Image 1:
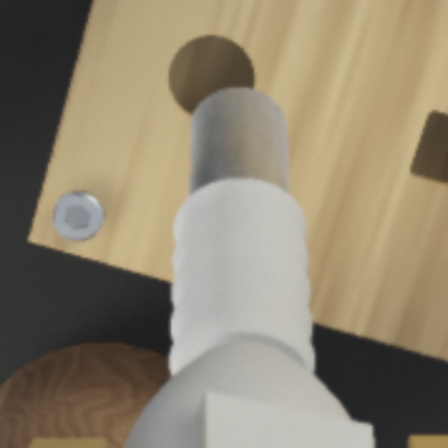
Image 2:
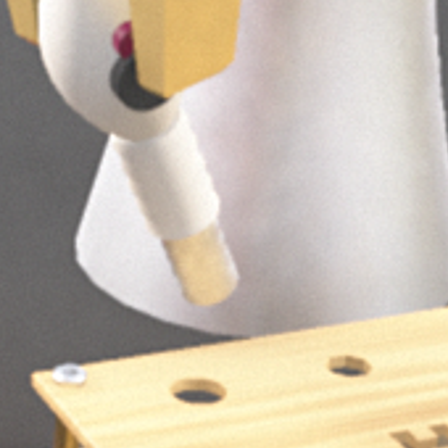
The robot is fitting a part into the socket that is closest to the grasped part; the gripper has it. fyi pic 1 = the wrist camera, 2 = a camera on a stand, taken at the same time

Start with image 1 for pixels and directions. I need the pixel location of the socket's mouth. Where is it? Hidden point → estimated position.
x=211, y=79
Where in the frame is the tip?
x=238, y=125
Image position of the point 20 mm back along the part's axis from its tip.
x=240, y=237
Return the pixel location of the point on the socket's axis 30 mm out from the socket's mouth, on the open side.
x=210, y=112
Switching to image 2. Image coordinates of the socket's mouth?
x=198, y=391
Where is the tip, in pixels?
x=210, y=285
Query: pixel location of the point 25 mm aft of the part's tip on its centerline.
x=172, y=189
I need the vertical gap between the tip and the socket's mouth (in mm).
24.6
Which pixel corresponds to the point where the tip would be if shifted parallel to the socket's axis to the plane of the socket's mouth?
x=200, y=400
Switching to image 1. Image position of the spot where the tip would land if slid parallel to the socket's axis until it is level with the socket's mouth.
x=236, y=96
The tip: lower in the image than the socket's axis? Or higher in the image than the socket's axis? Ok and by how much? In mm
2.2 mm lower
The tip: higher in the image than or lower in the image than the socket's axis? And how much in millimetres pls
2.2 mm lower
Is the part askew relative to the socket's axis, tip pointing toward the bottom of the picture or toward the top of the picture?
up
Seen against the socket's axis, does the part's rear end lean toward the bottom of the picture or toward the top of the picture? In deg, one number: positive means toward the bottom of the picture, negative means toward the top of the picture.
27
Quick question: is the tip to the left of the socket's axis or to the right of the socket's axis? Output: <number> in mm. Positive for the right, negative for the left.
3.2
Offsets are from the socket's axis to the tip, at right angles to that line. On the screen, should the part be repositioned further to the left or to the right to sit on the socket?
It should be repositioned further to the left.
